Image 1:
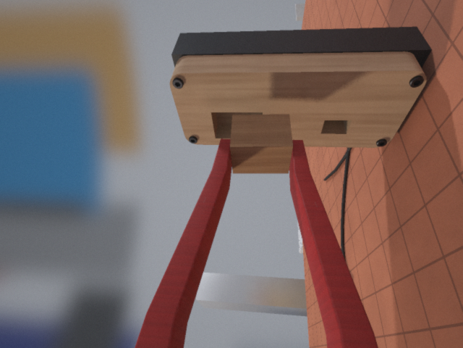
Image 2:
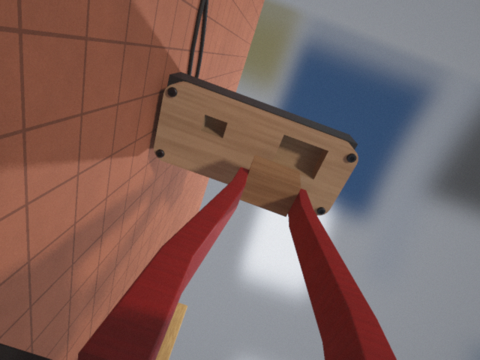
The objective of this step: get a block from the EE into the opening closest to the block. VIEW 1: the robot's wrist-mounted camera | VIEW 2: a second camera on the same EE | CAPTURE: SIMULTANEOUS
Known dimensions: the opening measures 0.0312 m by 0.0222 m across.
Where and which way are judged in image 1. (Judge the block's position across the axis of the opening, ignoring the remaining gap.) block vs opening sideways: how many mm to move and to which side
13.6 mm, left
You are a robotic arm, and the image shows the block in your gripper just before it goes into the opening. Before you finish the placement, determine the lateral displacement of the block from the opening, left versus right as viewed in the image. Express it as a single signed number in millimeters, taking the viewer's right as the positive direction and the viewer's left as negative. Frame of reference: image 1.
+13.6 mm
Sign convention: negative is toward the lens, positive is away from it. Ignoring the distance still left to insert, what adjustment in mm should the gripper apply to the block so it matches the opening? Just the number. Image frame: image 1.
14.2
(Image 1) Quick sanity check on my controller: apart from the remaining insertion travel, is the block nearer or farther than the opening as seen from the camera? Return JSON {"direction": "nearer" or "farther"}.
{"direction": "nearer"}
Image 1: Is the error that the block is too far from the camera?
No
